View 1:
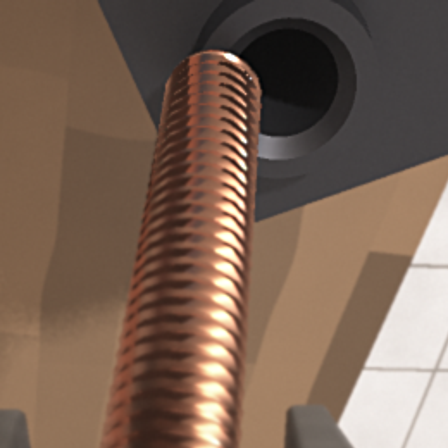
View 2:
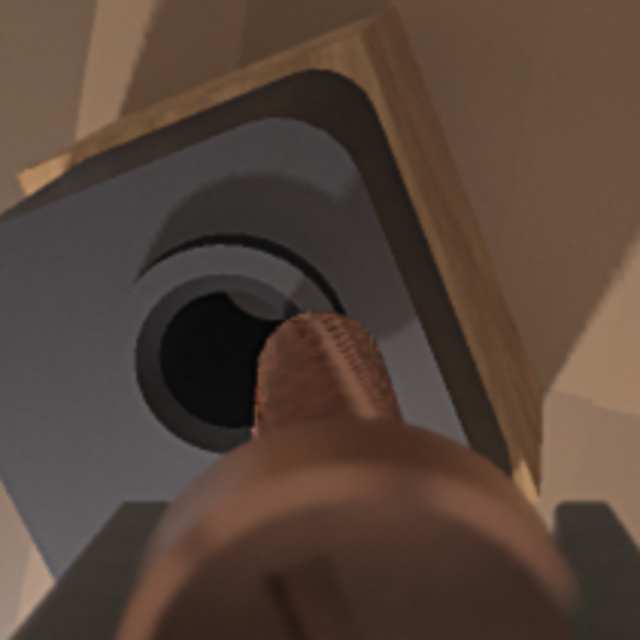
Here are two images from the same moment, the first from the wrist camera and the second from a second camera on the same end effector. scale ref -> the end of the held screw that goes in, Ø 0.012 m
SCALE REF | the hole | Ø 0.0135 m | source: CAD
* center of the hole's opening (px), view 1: (284, 93)
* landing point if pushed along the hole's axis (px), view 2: (321, 368)
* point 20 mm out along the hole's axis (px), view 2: (199, 431)
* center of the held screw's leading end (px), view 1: (213, 95)
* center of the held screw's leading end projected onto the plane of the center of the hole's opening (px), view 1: (213, 92)

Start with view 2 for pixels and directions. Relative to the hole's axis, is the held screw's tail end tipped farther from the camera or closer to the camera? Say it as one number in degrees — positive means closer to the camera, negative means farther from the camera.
5

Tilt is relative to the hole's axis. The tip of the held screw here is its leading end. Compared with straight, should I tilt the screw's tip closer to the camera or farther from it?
Closer to the camera.
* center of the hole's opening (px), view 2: (228, 366)
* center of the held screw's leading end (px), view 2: (321, 371)
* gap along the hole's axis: 0.7 mm
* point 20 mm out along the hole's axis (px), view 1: (298, 181)
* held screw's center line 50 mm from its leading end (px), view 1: (176, 403)
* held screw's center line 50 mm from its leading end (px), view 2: (340, 535)

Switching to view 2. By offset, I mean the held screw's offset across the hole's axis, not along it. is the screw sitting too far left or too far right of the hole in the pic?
too far right

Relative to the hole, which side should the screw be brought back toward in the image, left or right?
Left

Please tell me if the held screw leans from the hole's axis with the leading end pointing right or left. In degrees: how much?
left, 3 degrees

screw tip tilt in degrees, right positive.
-3

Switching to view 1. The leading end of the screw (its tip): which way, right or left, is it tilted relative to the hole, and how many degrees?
Right, 5°

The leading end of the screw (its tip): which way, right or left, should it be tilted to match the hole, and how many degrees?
Left, 5°

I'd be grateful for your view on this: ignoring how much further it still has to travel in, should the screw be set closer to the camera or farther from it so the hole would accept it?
farther

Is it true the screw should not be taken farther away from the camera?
No
